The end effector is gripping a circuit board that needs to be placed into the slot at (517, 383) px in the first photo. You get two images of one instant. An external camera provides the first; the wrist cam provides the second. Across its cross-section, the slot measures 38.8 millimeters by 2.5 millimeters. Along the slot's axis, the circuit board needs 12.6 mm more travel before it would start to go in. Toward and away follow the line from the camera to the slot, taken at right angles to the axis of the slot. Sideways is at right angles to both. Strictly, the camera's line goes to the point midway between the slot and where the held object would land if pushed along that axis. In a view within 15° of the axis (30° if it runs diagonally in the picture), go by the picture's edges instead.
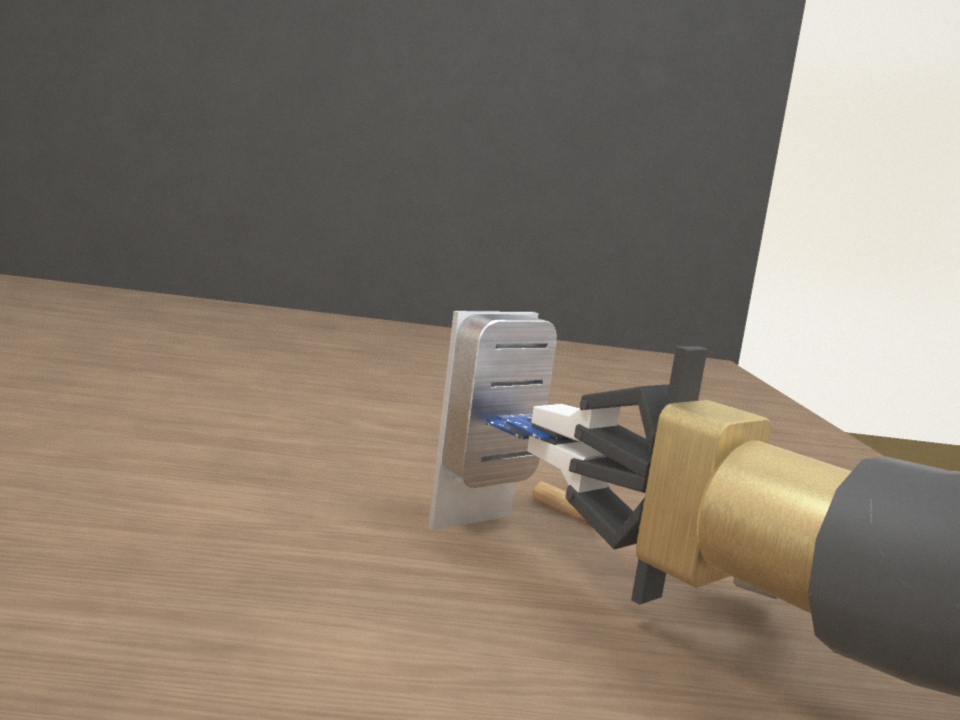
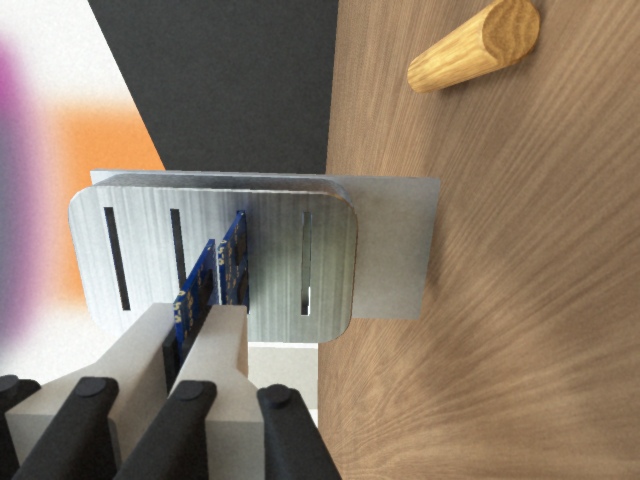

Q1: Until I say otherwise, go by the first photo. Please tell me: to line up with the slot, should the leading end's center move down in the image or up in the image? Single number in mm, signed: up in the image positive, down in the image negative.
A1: 15
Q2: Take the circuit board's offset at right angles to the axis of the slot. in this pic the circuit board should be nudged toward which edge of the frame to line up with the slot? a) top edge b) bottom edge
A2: a
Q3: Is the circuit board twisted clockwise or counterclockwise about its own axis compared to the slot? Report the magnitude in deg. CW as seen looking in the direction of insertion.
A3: clockwise, 1°
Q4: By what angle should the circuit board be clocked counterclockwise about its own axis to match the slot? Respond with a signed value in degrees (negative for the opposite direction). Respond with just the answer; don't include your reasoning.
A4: 1
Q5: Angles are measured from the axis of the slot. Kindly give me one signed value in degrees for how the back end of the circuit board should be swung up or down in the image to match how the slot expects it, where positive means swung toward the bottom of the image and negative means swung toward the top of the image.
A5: -2°
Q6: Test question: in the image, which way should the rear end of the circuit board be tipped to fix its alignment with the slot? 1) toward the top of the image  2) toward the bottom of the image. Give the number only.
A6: 1
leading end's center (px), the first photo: (523, 415)
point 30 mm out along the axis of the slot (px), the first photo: (553, 397)
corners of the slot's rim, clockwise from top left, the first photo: (491, 382), (543, 379), (542, 384), (490, 387)
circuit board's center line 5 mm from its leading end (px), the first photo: (529, 417)
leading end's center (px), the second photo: (216, 293)
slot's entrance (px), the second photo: (180, 263)
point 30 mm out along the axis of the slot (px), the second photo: (145, 310)
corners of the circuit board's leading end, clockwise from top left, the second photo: (209, 238), (215, 238), (222, 342), (217, 342)
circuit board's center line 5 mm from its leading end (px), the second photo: (212, 302)
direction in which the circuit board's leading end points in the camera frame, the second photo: [-0.02, -0.40, 0.92]
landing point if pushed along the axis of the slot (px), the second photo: (224, 275)
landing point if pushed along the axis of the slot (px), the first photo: (508, 409)
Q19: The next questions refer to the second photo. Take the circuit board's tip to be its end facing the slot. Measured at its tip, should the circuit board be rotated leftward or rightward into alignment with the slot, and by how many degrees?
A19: Rightward, 2°
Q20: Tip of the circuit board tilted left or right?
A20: Left
